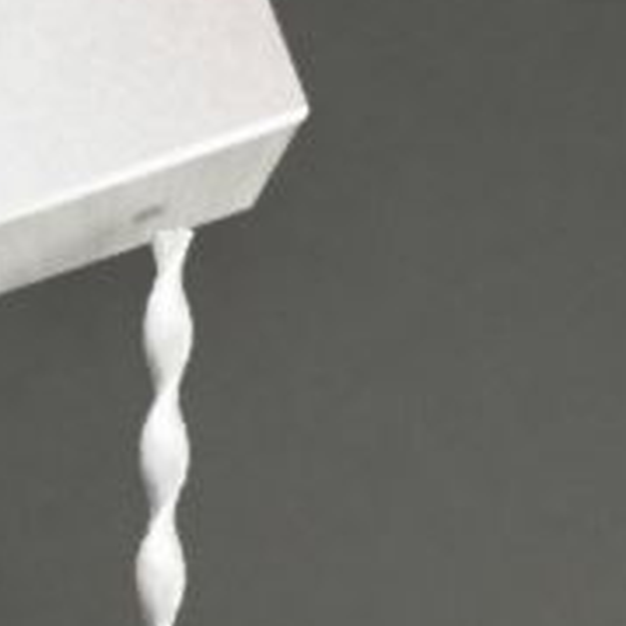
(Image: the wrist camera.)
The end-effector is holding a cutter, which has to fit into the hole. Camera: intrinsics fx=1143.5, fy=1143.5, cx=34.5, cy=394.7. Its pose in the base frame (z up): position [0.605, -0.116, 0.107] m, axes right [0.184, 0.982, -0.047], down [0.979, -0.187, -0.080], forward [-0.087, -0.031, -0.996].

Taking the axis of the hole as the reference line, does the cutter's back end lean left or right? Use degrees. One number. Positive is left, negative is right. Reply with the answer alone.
+21
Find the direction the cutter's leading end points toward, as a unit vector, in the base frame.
[-0.97, 0.22, 0.04]
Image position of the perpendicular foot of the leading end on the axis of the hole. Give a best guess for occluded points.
(162, 234)
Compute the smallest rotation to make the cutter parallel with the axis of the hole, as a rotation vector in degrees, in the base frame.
[0, -2, 21]
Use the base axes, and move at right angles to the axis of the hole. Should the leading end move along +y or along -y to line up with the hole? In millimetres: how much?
1 mm -y
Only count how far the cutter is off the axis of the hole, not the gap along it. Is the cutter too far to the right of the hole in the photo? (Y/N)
Y
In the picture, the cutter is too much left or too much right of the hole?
Too much right
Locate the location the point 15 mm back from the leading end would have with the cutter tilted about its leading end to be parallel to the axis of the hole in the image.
(239, 425)
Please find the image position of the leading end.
(170, 232)
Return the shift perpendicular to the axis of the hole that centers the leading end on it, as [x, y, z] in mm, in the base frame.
[0.1, -0.6, 0.2]
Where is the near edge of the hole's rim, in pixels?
(152, 206)
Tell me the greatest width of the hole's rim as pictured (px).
58
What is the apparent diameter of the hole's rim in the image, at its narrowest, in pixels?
12
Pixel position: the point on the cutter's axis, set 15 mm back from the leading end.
(163, 436)
